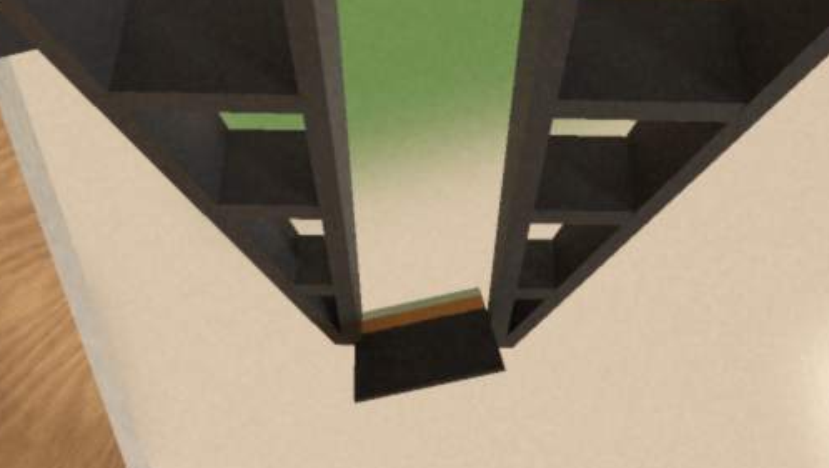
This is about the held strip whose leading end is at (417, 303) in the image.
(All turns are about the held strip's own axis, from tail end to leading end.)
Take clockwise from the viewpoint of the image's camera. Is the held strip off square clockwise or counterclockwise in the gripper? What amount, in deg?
13° counterclockwise
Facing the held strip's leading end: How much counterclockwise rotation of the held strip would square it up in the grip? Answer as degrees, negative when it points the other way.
+13
